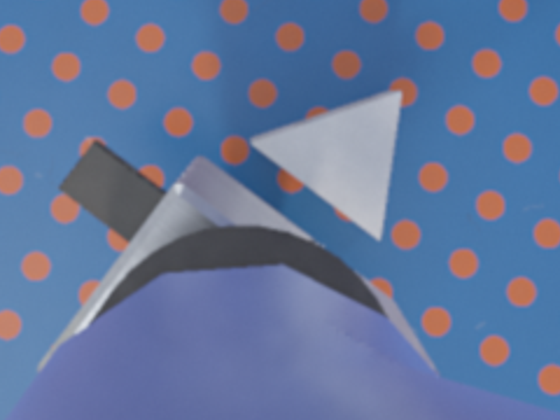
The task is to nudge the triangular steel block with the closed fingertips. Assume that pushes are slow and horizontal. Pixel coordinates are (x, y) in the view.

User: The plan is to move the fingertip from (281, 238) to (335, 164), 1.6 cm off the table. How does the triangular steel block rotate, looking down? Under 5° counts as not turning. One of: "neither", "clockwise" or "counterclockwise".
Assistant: neither
